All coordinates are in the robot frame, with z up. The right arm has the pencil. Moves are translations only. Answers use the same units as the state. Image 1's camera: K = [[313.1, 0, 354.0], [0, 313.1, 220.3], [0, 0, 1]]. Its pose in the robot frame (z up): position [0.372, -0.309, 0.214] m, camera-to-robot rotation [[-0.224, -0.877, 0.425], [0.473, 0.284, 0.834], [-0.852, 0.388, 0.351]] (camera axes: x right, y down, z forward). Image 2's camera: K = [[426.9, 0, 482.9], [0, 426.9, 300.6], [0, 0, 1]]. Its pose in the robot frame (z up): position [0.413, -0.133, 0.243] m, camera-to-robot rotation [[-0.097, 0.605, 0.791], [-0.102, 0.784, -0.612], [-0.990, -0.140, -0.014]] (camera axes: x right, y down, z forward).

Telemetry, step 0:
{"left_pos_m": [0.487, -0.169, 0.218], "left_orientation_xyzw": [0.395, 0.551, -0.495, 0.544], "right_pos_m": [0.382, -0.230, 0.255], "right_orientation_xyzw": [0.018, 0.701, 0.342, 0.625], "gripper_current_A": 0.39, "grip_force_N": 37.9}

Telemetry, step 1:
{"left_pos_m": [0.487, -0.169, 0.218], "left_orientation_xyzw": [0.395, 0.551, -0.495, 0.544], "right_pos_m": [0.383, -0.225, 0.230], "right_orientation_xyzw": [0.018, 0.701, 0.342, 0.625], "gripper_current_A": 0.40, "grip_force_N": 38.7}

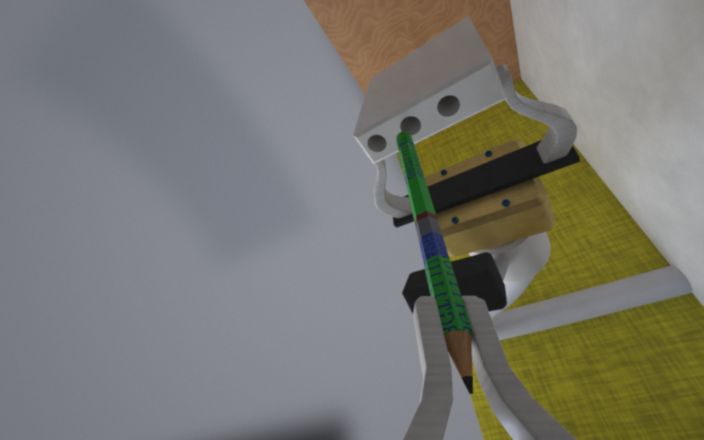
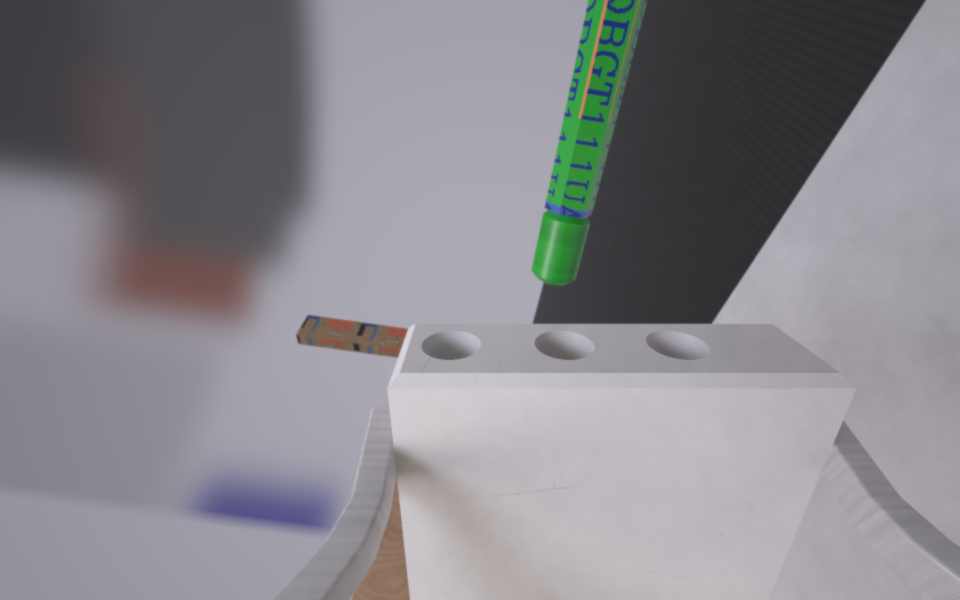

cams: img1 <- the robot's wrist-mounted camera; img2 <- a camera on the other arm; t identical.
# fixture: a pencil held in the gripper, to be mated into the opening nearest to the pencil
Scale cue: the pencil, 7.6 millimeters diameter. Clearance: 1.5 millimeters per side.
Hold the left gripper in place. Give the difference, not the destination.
[0.000, 0.000, 0.000]

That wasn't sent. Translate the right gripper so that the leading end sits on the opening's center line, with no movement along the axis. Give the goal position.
[0.382, -0.224, 0.227]

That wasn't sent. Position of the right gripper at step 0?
[0.382, -0.230, 0.255]
